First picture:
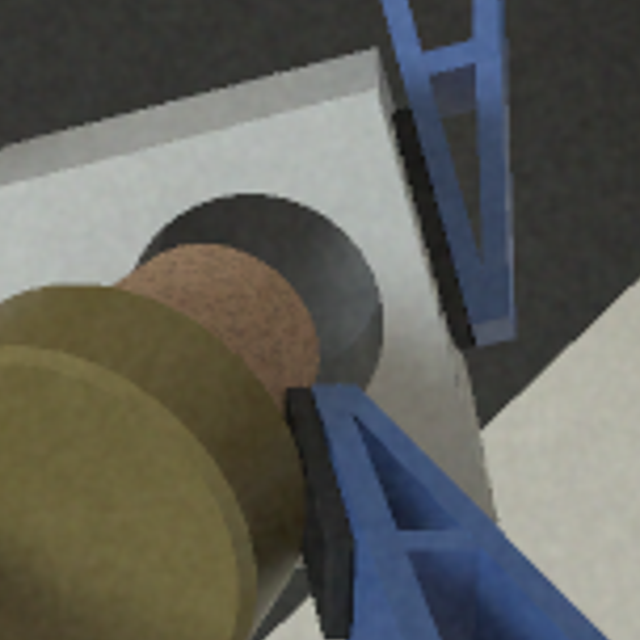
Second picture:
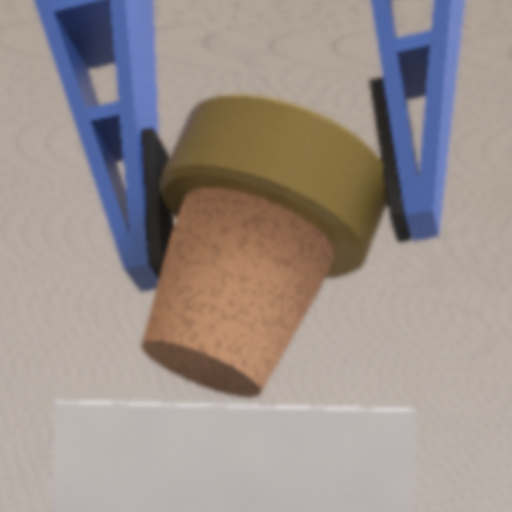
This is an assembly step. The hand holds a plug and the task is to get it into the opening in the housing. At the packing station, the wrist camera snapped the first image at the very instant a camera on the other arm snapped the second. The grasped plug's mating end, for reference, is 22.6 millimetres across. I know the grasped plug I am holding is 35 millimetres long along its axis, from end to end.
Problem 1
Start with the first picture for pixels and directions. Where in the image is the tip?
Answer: [219, 338]
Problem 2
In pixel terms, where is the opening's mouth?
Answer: [252, 322]
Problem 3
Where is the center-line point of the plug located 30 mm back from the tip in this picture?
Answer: [79, 508]
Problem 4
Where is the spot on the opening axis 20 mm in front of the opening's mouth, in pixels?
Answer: [239, 364]
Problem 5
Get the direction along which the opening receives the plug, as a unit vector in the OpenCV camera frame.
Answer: [0.20, -0.05, 0.98]
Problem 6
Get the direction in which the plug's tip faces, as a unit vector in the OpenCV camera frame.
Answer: [0.47, -0.33, 0.82]
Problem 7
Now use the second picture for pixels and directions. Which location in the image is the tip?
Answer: [200, 369]
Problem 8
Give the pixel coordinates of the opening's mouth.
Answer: [180, 406]
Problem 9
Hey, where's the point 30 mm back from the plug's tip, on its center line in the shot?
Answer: [277, 183]
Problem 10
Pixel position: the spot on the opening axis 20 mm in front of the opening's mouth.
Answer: [183, 263]
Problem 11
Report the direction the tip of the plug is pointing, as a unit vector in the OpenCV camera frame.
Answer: [-0.38, 0.89, -0.25]
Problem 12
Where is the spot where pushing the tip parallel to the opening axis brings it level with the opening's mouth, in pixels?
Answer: [199, 406]
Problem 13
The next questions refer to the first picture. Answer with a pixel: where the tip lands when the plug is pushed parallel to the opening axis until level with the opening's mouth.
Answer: [223, 328]
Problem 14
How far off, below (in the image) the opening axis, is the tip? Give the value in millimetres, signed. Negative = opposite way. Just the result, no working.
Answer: 0.6
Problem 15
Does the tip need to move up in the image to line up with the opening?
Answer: yes
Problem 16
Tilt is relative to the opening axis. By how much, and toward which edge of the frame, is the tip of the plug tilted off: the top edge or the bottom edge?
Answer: 16° toward the top edge
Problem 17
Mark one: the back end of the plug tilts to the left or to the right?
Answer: left
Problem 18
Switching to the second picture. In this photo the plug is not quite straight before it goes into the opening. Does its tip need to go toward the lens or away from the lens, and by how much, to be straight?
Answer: Away from the lens, 12°
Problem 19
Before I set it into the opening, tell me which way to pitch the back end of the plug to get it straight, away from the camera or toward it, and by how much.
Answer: Toward the camera by 12°
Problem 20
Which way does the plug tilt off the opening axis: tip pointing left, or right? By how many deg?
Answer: left, 21 degrees
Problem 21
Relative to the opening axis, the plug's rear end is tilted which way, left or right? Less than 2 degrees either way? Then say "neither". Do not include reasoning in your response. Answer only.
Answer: right
